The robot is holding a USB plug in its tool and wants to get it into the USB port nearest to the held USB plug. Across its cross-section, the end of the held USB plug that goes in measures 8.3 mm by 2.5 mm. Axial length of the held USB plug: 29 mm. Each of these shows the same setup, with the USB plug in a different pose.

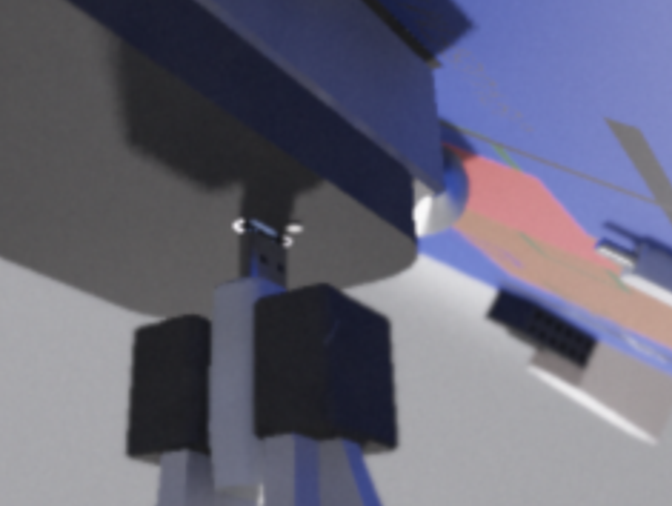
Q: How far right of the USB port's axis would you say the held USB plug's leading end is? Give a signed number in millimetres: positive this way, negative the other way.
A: 0.0
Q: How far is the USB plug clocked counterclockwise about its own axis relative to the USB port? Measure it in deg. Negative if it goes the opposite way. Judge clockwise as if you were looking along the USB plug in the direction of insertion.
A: 0
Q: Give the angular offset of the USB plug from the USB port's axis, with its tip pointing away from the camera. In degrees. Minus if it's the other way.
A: 0
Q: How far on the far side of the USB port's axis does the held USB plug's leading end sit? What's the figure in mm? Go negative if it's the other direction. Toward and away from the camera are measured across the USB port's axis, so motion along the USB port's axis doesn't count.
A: 0.0
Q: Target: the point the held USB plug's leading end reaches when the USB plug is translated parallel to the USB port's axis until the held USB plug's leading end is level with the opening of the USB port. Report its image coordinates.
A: (263, 233)

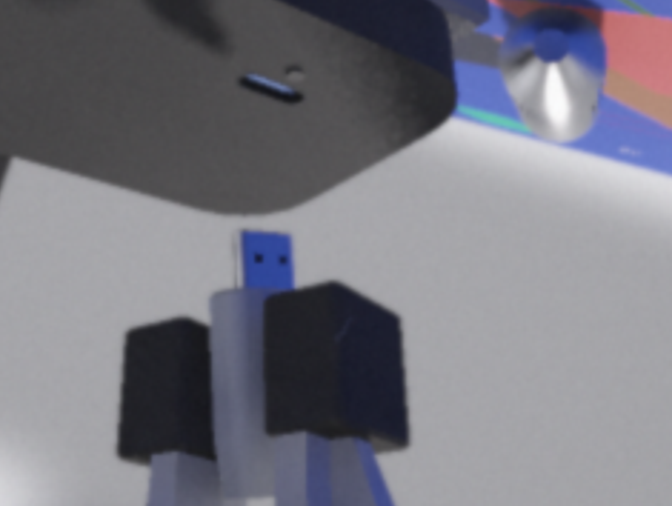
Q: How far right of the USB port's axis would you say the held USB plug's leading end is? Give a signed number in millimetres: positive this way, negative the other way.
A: -1.4
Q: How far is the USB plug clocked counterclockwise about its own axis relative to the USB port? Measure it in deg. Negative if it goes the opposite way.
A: 0
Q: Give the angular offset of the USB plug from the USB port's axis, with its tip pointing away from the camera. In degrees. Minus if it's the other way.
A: -13
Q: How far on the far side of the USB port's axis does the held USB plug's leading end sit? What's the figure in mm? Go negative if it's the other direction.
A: 12.7
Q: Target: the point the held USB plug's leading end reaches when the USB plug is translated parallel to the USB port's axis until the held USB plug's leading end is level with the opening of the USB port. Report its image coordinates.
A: (261, 142)

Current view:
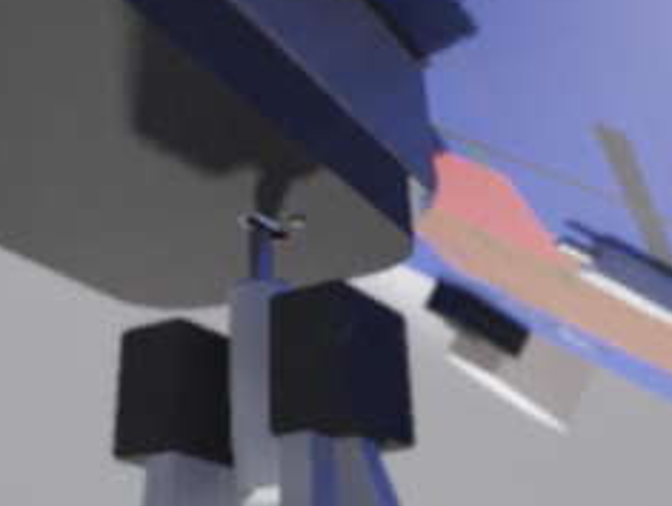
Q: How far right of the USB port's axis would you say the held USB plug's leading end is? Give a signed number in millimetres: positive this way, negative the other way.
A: -0.8
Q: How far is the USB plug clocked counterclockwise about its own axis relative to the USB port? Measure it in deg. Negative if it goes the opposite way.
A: -26
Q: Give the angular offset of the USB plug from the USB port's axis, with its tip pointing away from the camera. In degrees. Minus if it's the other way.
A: -2
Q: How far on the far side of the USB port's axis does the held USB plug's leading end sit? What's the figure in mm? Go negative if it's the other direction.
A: -1.6
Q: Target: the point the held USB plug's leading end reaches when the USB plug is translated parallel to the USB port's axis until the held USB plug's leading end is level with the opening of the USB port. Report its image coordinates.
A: (260, 222)

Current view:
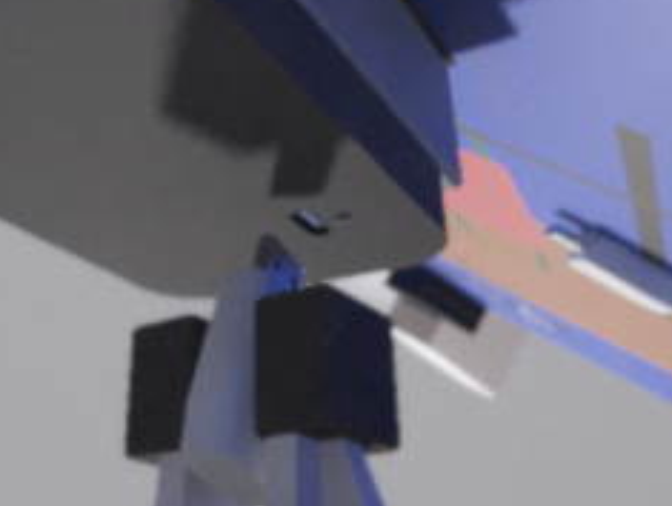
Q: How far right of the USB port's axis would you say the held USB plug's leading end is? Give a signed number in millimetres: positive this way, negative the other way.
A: -3.6
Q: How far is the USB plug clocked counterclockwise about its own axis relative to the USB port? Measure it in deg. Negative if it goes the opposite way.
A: 8
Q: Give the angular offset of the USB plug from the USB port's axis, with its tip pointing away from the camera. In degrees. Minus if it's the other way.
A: 17
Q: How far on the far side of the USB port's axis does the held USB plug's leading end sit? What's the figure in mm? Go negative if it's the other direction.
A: -1.3
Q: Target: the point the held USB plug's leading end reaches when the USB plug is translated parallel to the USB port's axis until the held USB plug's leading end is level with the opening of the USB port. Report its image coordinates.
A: (281, 221)

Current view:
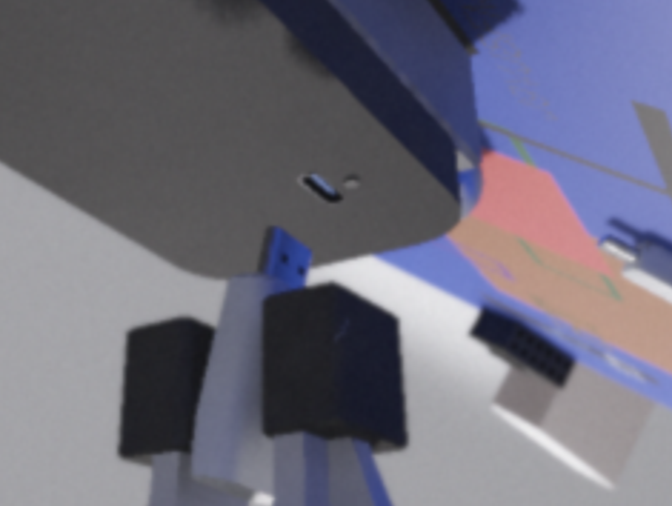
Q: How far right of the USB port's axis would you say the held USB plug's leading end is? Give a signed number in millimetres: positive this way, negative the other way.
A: -4.2
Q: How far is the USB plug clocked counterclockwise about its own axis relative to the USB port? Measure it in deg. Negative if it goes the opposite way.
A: 3
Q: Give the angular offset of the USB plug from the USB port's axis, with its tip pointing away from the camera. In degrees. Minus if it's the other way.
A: -3
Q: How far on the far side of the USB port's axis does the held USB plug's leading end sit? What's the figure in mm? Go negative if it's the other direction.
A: -7.3
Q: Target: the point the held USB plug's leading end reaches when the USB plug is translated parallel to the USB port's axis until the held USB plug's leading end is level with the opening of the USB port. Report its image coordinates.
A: (290, 162)

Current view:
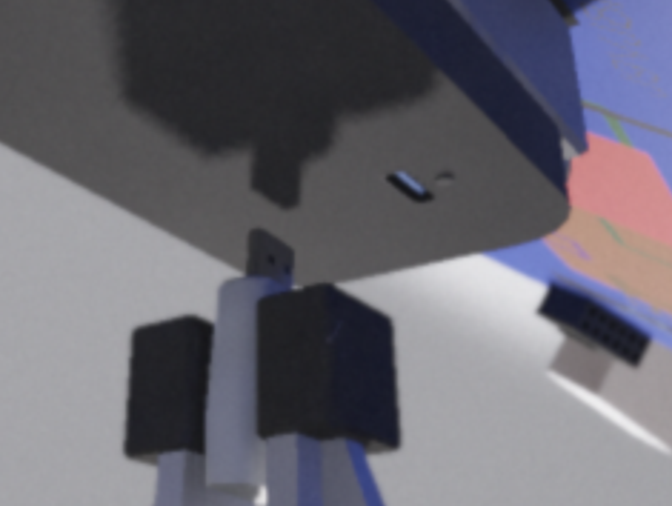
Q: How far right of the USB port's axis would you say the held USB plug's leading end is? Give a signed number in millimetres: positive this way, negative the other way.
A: -16.2
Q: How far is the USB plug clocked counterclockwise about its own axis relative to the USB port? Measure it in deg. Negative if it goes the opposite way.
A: -2
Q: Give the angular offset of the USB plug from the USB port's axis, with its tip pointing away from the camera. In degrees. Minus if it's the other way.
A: 0
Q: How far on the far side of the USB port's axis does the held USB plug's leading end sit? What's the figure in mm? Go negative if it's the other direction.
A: 8.3
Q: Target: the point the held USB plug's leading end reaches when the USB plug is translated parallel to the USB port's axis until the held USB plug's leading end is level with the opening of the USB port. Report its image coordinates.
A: (272, 218)

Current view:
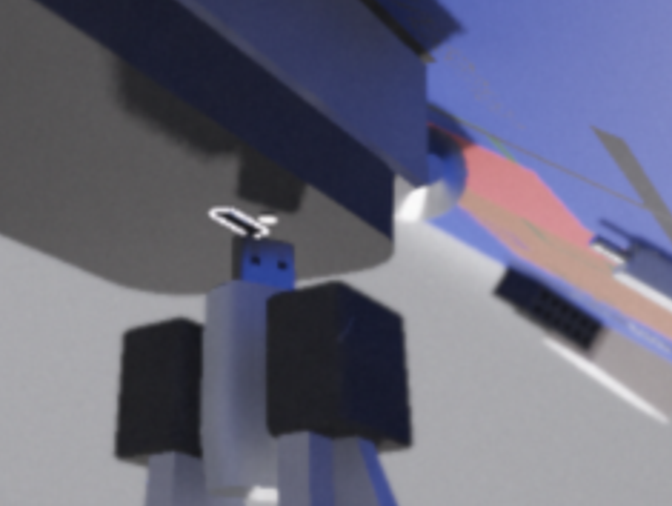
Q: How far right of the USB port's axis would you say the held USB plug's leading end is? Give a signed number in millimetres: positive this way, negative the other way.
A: 3.1
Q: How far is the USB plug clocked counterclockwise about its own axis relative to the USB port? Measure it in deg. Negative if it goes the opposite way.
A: 27
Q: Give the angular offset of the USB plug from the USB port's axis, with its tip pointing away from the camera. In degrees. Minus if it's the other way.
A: 3
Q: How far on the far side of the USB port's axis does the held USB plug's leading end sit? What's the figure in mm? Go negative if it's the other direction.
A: -1.1
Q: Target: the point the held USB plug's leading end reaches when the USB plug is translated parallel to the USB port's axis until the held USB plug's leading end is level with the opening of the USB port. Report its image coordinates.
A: (264, 220)
